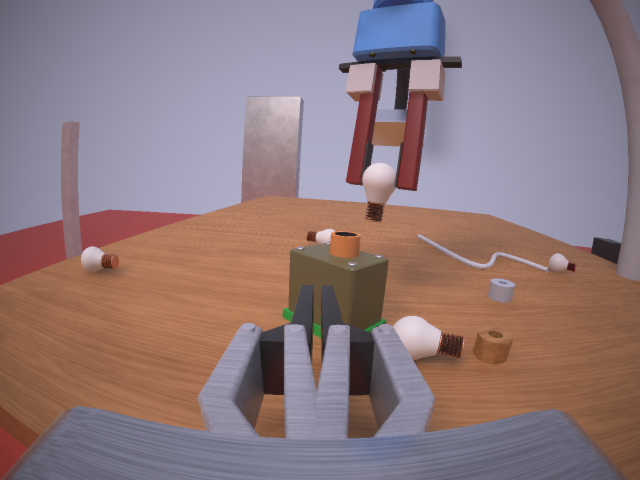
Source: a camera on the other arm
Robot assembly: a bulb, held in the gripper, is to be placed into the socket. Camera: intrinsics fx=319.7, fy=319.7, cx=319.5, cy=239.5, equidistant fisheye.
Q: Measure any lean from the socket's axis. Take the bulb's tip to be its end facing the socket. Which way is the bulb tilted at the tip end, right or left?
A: Left
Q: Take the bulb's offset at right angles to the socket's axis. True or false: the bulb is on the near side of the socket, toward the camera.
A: False
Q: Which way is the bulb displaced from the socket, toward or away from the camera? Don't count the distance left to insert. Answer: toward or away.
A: away
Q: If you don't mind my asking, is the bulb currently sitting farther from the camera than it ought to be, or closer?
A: farther
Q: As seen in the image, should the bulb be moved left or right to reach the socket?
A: Left
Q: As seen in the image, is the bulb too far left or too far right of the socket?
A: Too far right
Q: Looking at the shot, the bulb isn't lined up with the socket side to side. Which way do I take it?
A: Left
